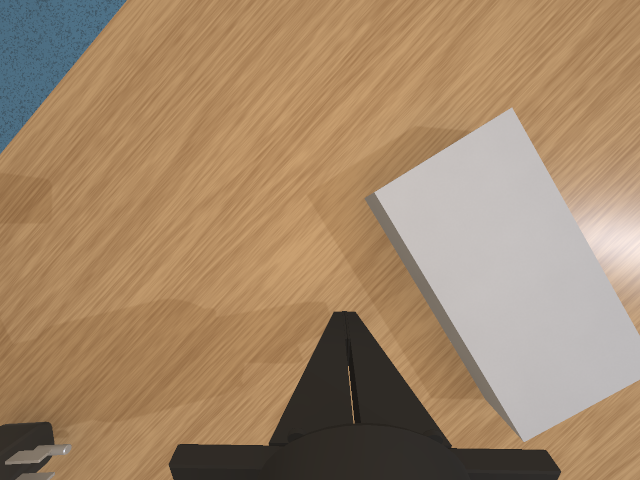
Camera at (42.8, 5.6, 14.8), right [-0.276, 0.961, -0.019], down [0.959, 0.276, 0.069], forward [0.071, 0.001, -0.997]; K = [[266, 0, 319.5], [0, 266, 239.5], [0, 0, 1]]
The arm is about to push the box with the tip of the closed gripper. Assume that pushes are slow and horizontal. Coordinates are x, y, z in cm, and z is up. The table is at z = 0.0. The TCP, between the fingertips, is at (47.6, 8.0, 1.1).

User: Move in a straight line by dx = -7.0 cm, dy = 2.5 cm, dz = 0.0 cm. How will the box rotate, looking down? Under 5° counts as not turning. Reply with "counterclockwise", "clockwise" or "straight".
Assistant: clockwise
